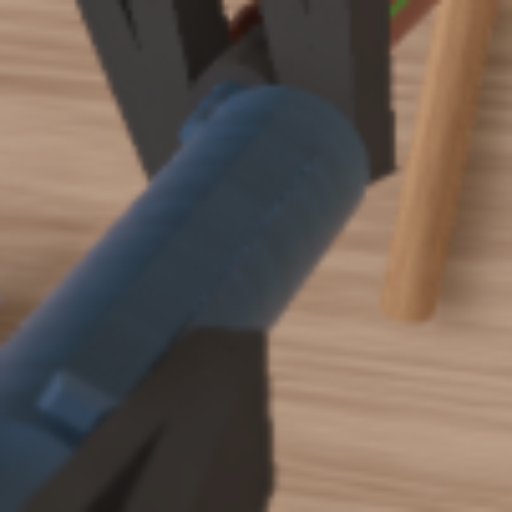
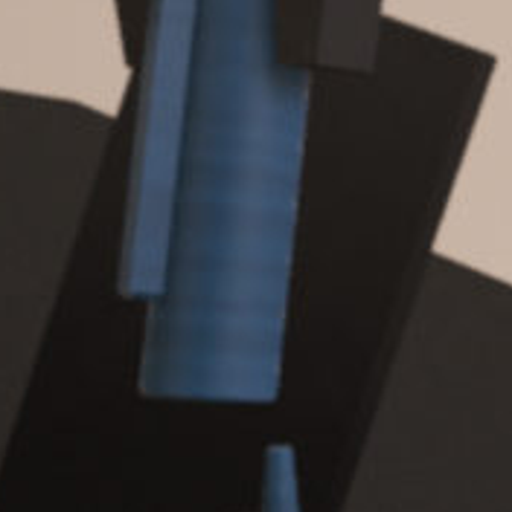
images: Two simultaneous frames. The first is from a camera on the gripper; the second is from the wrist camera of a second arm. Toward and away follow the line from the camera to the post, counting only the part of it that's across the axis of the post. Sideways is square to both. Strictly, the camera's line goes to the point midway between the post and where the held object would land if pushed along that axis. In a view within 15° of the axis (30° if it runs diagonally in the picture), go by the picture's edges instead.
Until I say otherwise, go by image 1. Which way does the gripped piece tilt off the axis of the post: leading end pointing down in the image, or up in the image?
Up
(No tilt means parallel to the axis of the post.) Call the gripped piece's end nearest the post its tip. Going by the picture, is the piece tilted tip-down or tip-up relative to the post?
tip-up
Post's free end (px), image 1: [194, 136]
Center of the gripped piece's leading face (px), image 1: [285, 161]
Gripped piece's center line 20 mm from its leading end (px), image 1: [158, 319]
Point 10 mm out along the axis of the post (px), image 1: [136, 185]
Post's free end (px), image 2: [279, 448]
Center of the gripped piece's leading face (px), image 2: [208, 398]
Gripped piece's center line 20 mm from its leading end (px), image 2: [234, 160]
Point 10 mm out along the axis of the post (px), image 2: [277, 326]
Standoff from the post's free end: 3.9 mm
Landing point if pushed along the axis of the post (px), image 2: [208, 444]
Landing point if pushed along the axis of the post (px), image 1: [304, 143]
